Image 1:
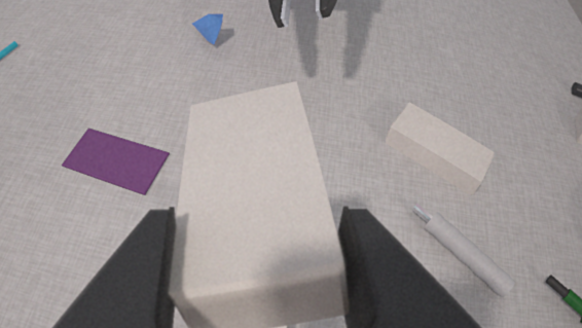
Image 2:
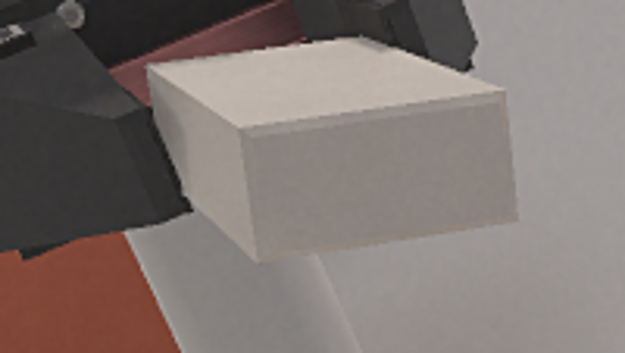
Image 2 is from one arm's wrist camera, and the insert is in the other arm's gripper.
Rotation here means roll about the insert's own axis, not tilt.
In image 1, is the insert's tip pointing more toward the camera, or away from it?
Away
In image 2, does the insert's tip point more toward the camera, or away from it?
Toward
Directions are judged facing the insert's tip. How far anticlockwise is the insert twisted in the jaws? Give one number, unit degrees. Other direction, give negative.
-15
